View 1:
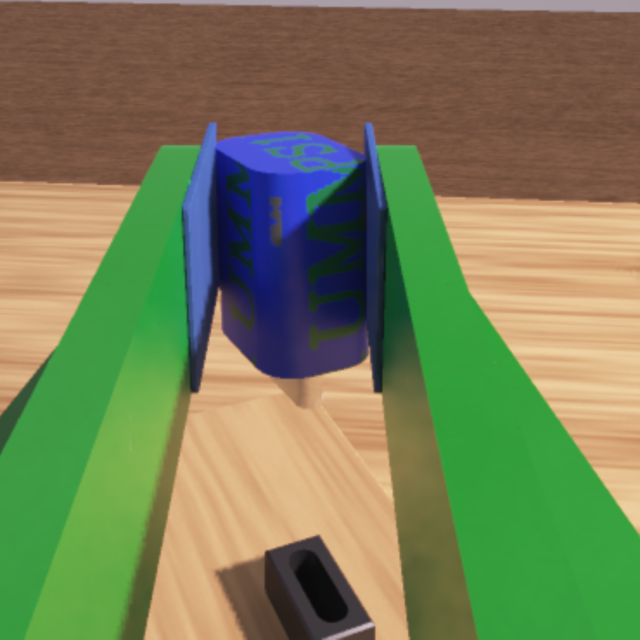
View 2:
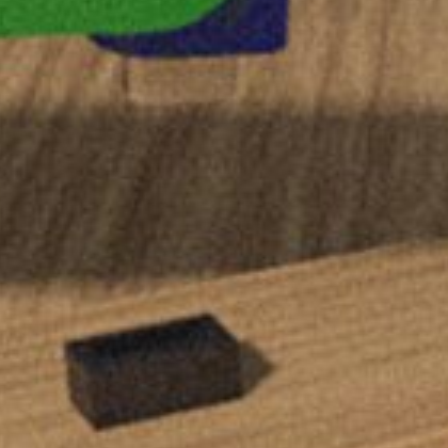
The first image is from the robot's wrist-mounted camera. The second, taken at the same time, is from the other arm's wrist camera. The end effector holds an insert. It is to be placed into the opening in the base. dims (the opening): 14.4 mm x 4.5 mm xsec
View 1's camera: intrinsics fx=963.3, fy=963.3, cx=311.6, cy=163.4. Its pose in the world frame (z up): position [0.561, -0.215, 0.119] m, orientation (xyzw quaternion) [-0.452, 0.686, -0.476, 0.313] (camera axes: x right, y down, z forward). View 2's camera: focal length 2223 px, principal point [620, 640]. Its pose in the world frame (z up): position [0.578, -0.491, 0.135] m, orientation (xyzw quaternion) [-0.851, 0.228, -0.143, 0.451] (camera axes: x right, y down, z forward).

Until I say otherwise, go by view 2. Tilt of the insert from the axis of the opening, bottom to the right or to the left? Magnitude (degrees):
Left, 6°

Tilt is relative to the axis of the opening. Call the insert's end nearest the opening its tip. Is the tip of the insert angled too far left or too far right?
Too far left

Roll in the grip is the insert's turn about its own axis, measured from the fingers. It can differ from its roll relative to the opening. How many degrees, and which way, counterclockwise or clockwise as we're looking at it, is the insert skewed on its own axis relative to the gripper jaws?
25 degrees counterclockwise

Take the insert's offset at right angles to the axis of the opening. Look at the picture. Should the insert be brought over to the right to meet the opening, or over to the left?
left

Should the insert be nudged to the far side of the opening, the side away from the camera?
No

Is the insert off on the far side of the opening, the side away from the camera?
Yes
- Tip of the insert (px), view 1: [294, 388]
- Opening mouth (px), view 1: [317, 584]
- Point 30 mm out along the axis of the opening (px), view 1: [317, 403]
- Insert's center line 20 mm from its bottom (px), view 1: [290, 248]
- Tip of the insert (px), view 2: [180, 96]
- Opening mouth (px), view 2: [151, 339]
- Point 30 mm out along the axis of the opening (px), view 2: [130, 96]
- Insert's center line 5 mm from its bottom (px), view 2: [182, 53]
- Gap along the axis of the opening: 28.8 mm
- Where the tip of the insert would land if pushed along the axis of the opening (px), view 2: [197, 327]
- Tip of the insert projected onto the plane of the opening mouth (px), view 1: [295, 556]

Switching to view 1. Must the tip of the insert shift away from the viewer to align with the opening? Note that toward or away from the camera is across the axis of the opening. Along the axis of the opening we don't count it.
No
